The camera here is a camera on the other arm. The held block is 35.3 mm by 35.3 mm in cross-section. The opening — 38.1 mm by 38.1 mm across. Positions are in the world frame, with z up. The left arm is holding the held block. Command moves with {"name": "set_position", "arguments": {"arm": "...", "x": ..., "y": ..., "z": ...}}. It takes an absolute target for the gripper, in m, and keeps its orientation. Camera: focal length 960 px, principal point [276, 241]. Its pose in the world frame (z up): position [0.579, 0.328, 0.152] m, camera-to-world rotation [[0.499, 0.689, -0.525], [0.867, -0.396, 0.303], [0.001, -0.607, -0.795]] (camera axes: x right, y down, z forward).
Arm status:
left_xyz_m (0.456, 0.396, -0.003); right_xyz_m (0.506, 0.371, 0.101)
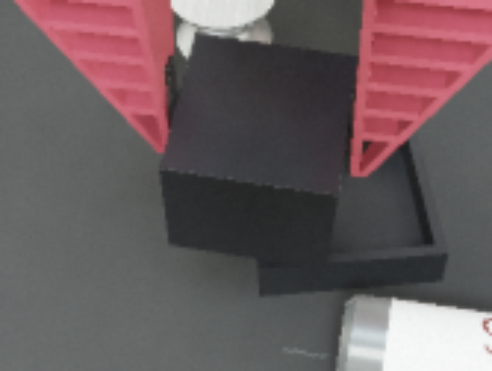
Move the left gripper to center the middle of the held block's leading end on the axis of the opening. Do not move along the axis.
{"name": "set_position", "arguments": {"arm": "left", "x": 0.461, "y": 0.416, "z": -0.003}}
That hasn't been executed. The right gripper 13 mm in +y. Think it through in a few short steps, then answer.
Now at (0.506, 0.371, 0.101)
Move by (0.000, 0.013, 0.000)
x: 0.506 + 0.000 = 0.506
y: 0.371 + 0.013 = 0.384
z: 0.101 + 0.000 = 0.101
Answer: {"name": "set_position", "arguments": {"arm": "right", "x": 0.506, "y": 0.384, "z": 0.101}}
